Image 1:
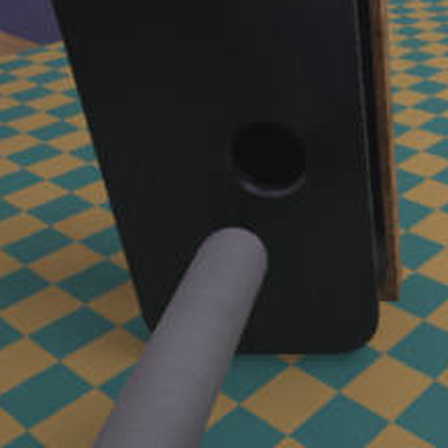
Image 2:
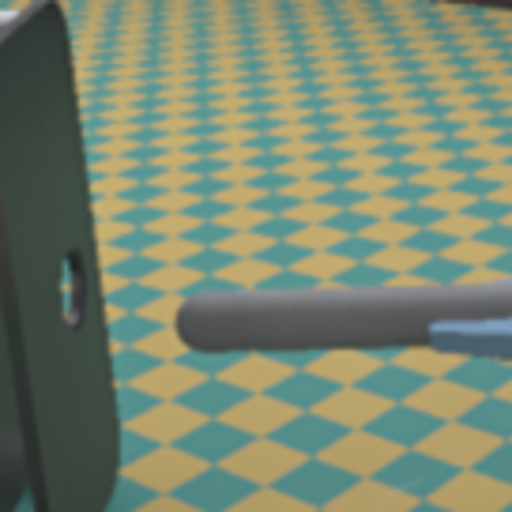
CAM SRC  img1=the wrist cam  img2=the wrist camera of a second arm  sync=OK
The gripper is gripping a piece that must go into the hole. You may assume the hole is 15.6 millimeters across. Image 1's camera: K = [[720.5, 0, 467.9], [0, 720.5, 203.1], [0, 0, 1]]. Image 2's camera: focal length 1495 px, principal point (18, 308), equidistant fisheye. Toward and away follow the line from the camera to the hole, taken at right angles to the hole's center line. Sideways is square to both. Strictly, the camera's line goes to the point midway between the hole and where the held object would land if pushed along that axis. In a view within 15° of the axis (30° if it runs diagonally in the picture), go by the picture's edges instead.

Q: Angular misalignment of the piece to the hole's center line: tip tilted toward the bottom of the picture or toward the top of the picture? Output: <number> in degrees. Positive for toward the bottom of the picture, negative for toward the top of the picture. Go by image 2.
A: 1
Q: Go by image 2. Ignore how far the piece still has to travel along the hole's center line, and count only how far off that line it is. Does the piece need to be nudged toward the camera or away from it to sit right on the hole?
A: Toward it
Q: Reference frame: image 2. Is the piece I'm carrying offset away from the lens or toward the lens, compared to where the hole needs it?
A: It's offset away from the lens.
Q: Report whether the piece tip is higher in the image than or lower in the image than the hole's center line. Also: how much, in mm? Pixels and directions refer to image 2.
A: Lower, 7.3 mm
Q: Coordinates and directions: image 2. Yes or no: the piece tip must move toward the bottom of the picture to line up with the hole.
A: No
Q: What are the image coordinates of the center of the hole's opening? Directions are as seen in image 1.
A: (267, 160)
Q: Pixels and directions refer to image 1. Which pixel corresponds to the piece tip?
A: (240, 243)
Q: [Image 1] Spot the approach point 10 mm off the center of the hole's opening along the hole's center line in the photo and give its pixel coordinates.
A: (254, 183)
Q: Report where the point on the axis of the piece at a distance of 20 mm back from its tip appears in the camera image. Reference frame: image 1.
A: (209, 310)
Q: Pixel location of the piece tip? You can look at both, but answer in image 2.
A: (175, 323)
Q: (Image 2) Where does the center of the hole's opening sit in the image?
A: (75, 288)
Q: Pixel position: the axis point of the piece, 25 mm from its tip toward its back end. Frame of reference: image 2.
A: (301, 320)
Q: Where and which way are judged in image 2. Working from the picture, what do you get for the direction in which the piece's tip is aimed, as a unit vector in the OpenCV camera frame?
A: [-0.96, 0.03, 0.29]
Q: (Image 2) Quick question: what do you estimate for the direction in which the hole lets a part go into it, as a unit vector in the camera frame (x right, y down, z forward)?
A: [-0.95, 0.01, 0.31]
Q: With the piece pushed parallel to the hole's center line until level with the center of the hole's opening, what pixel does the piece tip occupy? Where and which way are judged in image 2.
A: (78, 324)
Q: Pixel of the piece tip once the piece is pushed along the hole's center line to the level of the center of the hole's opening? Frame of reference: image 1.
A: (266, 191)
